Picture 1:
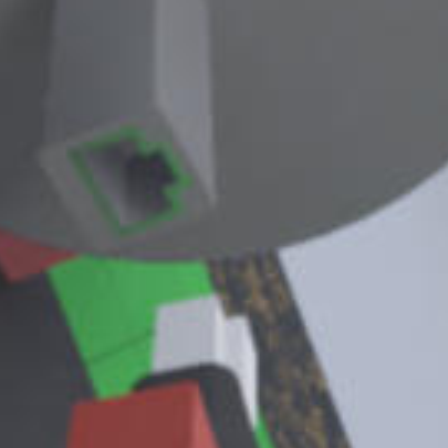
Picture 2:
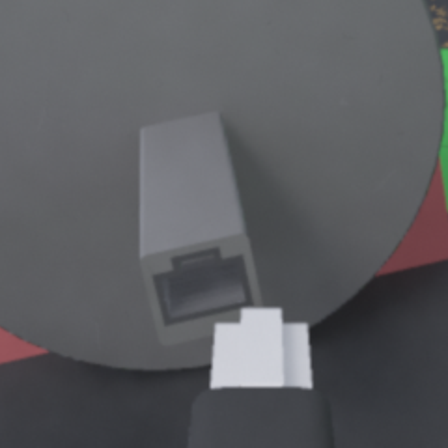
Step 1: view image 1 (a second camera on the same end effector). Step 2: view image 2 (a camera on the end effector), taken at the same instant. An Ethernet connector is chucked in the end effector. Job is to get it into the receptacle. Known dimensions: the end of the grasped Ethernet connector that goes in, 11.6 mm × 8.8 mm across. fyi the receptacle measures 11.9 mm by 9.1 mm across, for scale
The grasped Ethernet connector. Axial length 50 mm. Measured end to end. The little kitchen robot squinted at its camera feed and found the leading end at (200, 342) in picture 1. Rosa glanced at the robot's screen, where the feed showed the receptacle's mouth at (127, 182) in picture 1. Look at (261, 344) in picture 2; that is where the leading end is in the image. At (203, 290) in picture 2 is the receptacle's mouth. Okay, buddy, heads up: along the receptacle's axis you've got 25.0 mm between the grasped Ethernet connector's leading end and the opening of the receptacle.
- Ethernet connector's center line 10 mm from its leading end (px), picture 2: (261, 396)
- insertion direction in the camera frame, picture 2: [-0.12, -0.26, 0.96]
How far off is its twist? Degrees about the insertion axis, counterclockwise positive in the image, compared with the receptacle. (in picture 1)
-10
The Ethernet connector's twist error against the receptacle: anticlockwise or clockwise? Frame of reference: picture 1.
The twist error is clockwise.
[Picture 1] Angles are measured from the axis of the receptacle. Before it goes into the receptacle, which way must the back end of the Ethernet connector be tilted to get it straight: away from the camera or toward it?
The back end must be tilted 6° away from the camera.
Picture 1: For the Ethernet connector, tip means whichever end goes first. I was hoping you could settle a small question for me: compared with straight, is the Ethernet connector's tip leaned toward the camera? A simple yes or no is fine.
No
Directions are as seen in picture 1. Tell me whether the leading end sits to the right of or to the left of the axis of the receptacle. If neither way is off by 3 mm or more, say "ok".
right
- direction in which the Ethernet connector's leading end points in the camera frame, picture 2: [0.00, -0.27, 0.96]
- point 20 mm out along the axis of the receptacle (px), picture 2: (212, 371)
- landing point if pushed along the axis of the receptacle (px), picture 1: (197, 208)
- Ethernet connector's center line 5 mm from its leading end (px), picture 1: (199, 368)
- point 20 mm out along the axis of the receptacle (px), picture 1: (124, 286)
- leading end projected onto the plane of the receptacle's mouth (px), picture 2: (241, 246)
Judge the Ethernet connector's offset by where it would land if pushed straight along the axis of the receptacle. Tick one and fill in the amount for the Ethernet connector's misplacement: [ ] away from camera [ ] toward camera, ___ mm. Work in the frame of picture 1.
Away from camera, 4.0 mm
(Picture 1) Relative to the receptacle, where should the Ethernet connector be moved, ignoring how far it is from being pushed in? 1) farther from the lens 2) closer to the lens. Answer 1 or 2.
2
